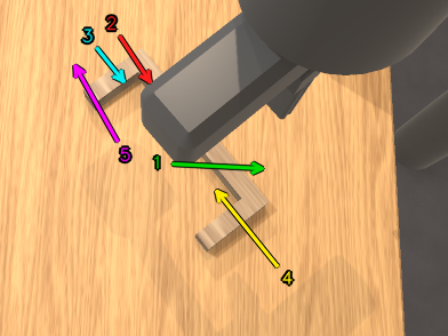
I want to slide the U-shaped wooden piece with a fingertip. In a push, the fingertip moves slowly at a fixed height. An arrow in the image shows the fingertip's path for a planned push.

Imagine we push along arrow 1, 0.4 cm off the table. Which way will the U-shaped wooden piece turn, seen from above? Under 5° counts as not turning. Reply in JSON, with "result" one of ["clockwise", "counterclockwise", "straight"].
{"result": "counterclockwise"}
